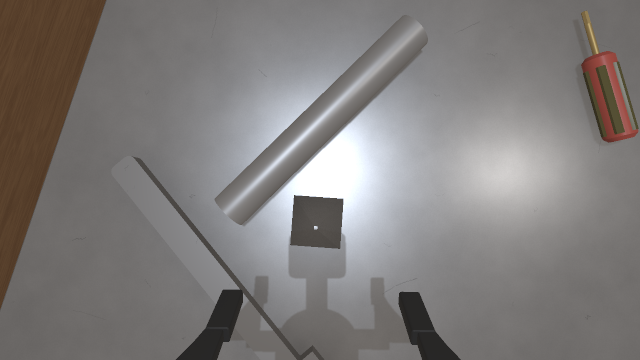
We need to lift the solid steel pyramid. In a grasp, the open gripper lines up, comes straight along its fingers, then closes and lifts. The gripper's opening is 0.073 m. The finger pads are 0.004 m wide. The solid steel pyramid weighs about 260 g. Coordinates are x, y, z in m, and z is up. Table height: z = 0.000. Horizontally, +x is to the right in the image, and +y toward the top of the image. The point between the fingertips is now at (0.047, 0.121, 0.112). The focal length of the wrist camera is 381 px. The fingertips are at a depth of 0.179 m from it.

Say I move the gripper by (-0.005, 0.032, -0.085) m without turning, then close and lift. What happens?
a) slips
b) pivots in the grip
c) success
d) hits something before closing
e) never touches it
c

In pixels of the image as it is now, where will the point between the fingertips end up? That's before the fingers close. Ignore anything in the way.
(314, 219)
